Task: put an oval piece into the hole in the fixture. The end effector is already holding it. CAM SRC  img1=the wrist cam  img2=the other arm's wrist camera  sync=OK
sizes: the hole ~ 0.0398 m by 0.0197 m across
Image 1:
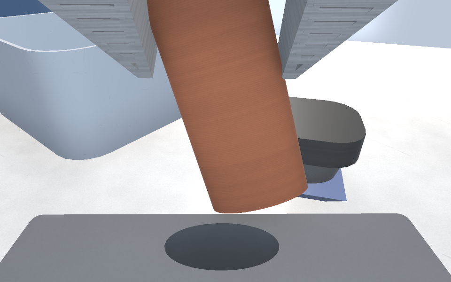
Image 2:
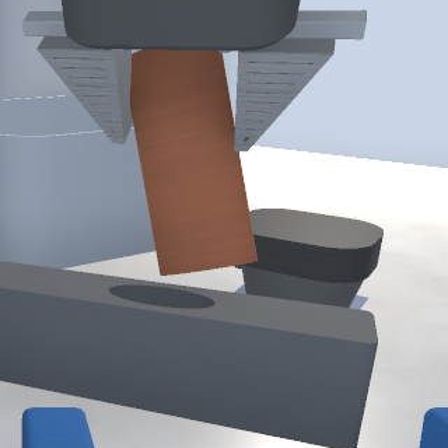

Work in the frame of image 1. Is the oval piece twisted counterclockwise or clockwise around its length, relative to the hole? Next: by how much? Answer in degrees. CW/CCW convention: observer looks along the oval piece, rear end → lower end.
0 degrees

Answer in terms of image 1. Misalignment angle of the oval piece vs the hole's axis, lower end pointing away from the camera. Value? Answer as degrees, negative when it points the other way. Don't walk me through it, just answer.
-10

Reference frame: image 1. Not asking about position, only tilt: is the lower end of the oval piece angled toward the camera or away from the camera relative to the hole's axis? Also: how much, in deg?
10 degrees toward

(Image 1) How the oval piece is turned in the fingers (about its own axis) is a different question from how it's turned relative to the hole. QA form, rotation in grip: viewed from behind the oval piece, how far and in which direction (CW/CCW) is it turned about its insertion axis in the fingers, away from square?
2° CW

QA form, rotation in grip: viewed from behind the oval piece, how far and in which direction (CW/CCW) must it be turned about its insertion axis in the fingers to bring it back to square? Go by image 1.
2° CCW

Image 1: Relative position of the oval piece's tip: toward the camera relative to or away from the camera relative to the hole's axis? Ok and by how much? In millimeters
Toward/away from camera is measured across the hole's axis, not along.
17.0 mm away

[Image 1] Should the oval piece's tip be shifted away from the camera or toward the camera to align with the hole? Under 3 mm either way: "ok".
toward

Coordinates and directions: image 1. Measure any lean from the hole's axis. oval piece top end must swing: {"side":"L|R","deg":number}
{"side":"R","deg":18}

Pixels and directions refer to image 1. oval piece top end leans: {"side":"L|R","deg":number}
{"side":"L","deg":18}
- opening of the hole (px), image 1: (222, 244)
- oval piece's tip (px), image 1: (259, 196)
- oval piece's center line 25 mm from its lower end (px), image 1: (242, 136)
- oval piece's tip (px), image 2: (207, 268)
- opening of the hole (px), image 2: (160, 296)
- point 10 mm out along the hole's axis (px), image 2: (162, 271)
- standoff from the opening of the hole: 8.0 mm
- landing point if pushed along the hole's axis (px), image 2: (205, 287)
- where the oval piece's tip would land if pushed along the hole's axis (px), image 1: (258, 212)
